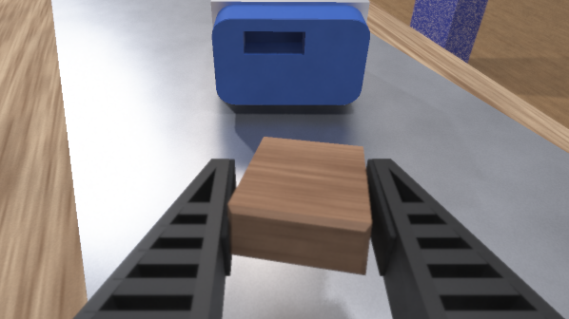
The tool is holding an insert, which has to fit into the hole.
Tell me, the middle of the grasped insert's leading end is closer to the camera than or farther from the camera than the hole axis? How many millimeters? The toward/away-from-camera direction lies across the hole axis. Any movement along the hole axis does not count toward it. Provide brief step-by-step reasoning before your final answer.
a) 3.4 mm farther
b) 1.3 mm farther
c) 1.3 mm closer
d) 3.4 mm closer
Leading end at (311, 158), hole at (274, 43)
Gap along the axis ≈ 85.0 mm
Pushed straight in, it lands at (295, 35)
Its miss has a component of 6.3 px closer to the camera
Scale that way ≈ 1.83 px/mm
Offset = 6.3 / 1.83 = 3.4 mm
Final answer: d
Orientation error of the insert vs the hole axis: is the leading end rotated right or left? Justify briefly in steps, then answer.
Leading end at (311, 158)
30 mm back along its center line: (301, 213)
If it were straight, that would be at (322, 245)
The difference has a component of 19.8 px left
At about 4.22 px/mm, that's 19.8 / 4.22 = 4.7 mm
Its rear end leans asin(4.7 / 30) = 9° that way, so its leading end points right
Final answer: Right
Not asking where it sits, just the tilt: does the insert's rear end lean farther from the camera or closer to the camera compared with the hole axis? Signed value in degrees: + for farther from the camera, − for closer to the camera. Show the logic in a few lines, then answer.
If it were straight, the insert would be seen about 44° from end-on
It's seen about 25° from end-on
Its rear end leans 44 - 25 = 19° closer to the camera, so its leading end points farther from the camera
Final answer: -19
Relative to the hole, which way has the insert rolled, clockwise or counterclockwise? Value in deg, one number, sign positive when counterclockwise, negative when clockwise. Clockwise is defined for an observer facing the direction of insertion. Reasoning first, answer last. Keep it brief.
Across its leading end, its midline runs from (267, 153) to (357, 163)
Matched to the hole, that would run from (267, 153) to (357, 163)
So it's rolled about 0°
Final answer: 0
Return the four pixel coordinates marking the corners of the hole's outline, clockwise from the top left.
(242, 31), (305, 31), (304, 55), (243, 55)
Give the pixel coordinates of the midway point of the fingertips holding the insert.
(299, 178)
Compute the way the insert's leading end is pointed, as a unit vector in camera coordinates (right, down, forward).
[0.18, -0.25, 0.95]
